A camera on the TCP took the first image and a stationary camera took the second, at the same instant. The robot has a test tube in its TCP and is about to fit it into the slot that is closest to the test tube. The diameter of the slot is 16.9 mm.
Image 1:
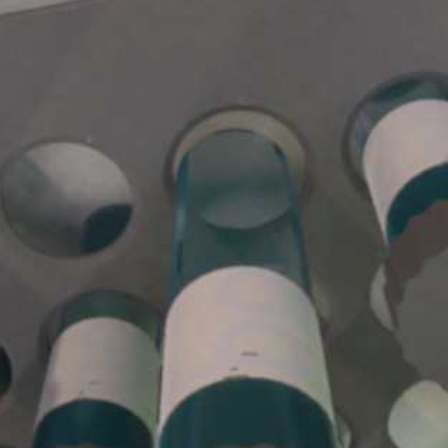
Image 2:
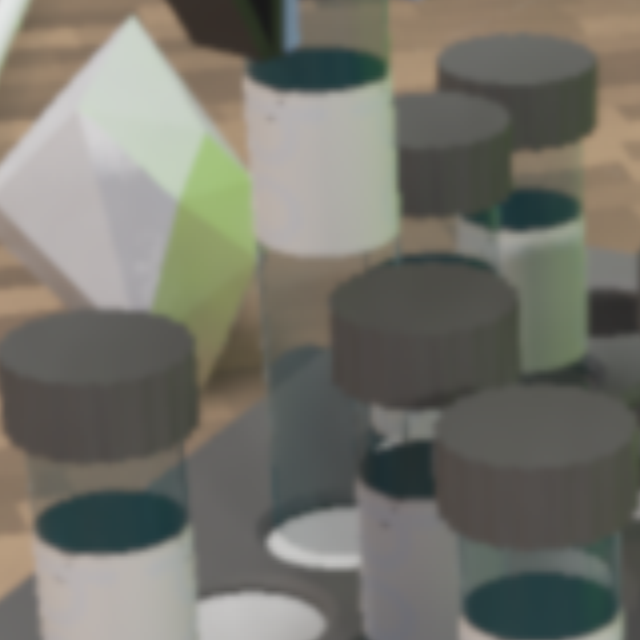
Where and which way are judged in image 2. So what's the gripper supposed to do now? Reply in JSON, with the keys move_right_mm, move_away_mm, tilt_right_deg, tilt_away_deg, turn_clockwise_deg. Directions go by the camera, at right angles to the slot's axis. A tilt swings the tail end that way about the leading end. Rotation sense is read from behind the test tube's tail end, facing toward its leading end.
{"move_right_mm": 0.2, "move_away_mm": 0.7, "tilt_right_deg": 0, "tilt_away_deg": 0, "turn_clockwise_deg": 0}
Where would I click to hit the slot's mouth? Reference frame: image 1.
[239, 176]
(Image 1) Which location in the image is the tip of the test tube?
[234, 179]
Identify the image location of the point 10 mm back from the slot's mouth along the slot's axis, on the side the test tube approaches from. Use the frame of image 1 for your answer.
[242, 213]
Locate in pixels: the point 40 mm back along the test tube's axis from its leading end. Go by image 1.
[243, 367]
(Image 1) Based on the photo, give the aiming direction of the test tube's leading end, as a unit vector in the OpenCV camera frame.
[0.00, -0.48, 0.88]
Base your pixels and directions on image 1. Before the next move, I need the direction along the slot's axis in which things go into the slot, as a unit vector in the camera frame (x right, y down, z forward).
[0.00, -0.48, 0.88]
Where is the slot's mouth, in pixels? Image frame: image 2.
[345, 527]
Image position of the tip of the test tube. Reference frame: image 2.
[343, 528]
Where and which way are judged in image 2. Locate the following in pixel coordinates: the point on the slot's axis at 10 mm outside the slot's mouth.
[341, 442]
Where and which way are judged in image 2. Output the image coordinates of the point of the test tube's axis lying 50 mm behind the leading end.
[318, 82]
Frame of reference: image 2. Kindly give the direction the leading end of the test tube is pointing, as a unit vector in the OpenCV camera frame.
[-0.03, 0.87, 0.48]
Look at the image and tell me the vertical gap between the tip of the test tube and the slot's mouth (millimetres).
0 mm
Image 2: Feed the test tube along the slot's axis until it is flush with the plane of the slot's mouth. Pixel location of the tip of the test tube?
[343, 530]
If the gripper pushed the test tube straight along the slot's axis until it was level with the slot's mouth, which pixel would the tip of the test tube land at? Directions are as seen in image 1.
[234, 178]
